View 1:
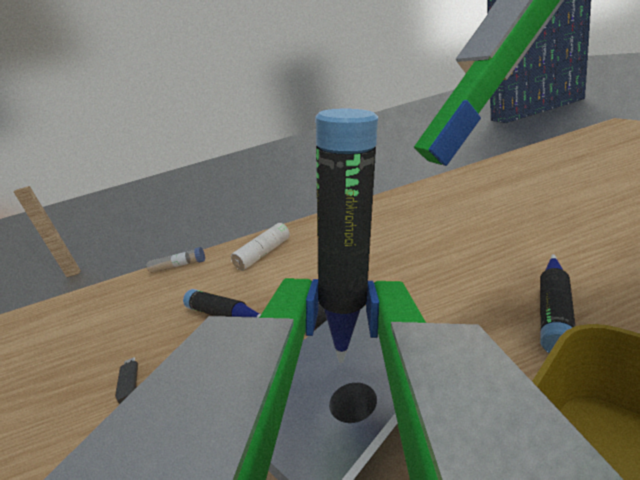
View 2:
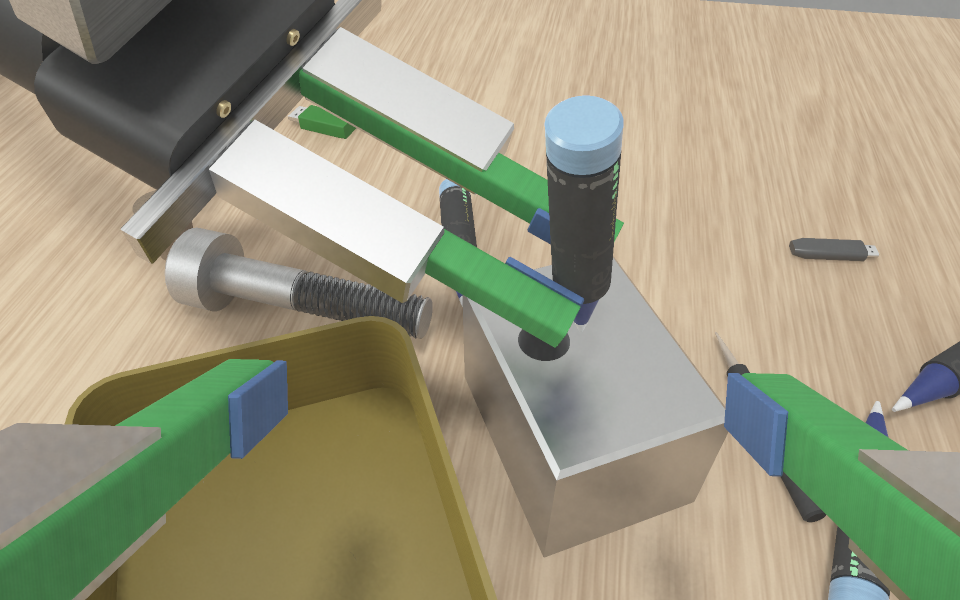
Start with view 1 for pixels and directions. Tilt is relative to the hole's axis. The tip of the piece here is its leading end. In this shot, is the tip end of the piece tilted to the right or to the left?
It's tilted to the left.

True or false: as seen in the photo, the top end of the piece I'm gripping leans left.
False

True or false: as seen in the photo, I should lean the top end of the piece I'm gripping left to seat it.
True

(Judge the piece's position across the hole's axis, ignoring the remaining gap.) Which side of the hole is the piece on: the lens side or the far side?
the far side

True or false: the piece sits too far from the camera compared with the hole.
True

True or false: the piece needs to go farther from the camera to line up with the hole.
False

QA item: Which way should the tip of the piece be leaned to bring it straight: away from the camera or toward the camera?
The tip should be leaned 4° toward the camera.
